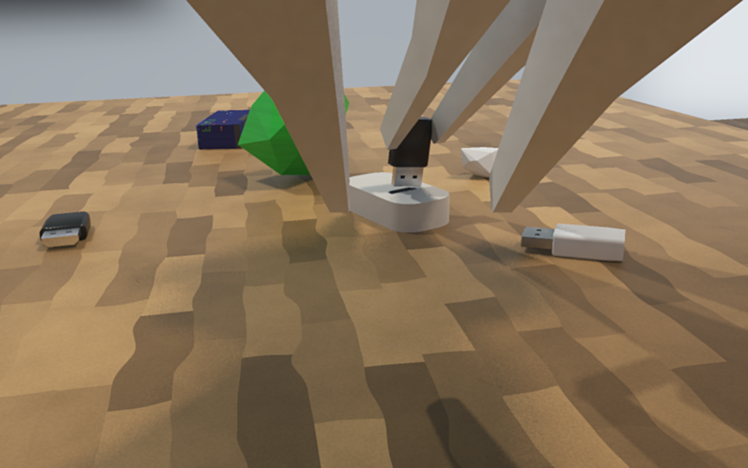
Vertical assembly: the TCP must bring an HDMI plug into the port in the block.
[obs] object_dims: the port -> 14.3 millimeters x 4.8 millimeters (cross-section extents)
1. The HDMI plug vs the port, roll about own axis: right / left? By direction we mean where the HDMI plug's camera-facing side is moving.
Left
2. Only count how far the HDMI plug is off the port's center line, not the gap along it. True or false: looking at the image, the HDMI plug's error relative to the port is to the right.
True
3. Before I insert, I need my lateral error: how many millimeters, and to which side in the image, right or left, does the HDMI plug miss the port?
2 mm, right
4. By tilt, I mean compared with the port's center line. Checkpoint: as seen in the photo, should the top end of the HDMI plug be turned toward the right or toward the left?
left
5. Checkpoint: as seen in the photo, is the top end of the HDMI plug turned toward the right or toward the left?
right
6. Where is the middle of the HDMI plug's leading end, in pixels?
(405, 184)
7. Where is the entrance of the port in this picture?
(402, 190)
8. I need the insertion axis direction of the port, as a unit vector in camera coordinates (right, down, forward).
[0.03, 0.94, 0.33]
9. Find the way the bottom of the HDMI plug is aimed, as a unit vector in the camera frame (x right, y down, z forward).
[-0.10, 0.95, 0.31]
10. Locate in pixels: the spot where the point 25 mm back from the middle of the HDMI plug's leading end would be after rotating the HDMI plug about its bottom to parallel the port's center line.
(404, 129)
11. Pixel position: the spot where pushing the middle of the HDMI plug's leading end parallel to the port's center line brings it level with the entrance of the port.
(405, 189)
